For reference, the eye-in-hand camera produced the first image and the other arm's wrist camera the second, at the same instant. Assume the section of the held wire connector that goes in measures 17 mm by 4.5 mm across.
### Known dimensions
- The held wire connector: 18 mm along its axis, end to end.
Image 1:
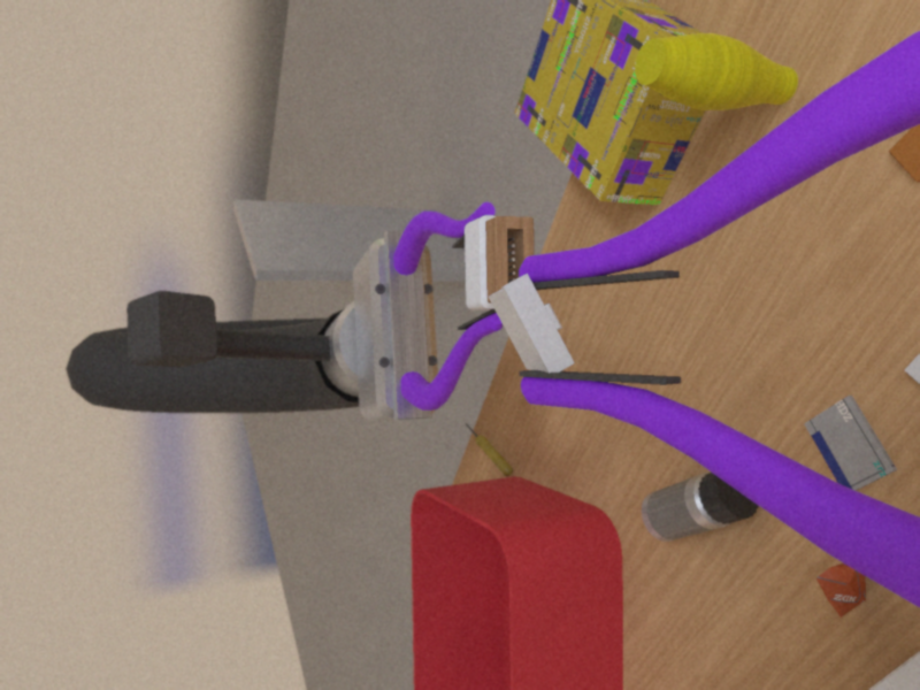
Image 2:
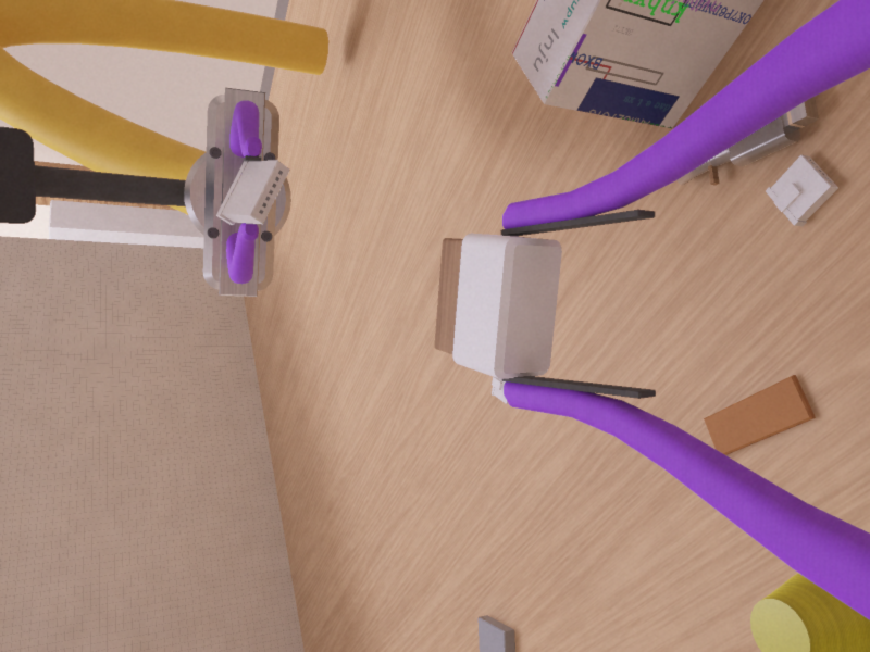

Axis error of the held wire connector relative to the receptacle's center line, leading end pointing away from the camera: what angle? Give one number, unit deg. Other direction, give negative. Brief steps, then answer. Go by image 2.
Leading end at (271,192)
10 mm back along its center line: (251,191)
If it were straight, that would be at (257,191)
The difference has a component of 5.7 px nearer to the camera
At about 3.53 px/mm, that's 5.7 / 3.53 = 1.6 mm
Its rear end leans asin(1.6 / 10) = 9° that way, so its leading end points further from the camera
Answer: +9
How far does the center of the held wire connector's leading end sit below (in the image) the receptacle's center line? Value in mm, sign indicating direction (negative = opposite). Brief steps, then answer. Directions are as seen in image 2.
Leading end at (271,192), receptacle at (459,294)
Gap along the axis ≈ 55.0 mm
Pushed straight in, it lands at (374,194)
Its miss has a component of 87.6 px toward the top of the picture
Scale that way ≈ 4.73 px/mm
Offset = 87.6 / 4.73 = 18.5 mm
Answer: -18.5
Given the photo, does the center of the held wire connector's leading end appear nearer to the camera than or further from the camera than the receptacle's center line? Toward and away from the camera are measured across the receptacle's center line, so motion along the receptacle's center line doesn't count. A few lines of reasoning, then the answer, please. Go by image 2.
Image 2: leading end at (271,192), receptacle at (459,294)
Image 1: leading end at (516,327), receptacle at (515,259)
Let g be the gap along the axis, d the offset away from image 2's camera, and s the offset downward in image 2
s ≈ -18.5 mm
In image 2 it looks 54.6 mm out along the axis: 0.62 g - 0.78 d - 0.08 s = 54.6
In image 1 it looks -3.3 mm out along the axis: 0.4 g + 0.9 d + 0.17 s = -3.3
Solving: g = 54.8 mm, d = -24.5 mm
Answer: nearer
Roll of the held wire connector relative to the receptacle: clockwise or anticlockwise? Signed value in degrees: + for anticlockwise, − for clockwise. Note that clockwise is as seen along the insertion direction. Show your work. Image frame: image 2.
Across its leading end, its midline runs from (257,219) to (284,164)
Matched to the receptacle, that would run from (270,224) to (272,159)
So it's rolled about 27° anticlockwise
Answer: +27
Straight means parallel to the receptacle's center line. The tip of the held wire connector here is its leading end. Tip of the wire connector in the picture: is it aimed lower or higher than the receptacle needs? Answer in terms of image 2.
higher
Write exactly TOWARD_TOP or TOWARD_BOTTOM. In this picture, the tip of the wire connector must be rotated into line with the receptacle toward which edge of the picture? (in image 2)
TOWARD_BOTTOM
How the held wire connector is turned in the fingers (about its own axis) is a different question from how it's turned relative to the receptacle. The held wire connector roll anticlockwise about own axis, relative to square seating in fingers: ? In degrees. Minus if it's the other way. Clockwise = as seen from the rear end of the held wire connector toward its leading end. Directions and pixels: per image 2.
+27
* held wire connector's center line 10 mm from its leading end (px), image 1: (528,326)
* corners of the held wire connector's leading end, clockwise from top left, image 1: (487,296), (506,286), (545,358), (526,369)
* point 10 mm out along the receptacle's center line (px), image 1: (529,255)
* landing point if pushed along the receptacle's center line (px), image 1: (439,330)
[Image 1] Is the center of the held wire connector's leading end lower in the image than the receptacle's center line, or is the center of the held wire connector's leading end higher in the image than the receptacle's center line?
lower
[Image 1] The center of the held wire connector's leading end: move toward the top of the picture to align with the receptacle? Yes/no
yes
